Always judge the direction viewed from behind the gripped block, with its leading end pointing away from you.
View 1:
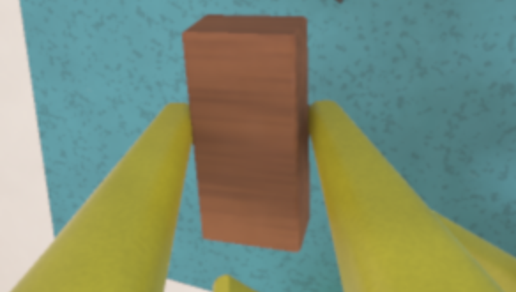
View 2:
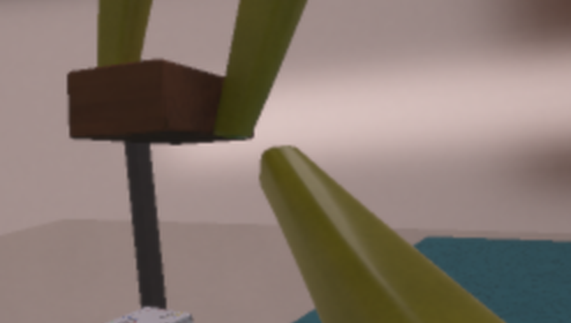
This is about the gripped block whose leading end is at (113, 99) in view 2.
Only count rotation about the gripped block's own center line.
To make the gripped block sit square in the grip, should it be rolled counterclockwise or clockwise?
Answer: counterclockwise
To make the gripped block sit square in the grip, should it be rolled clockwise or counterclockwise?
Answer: counterclockwise
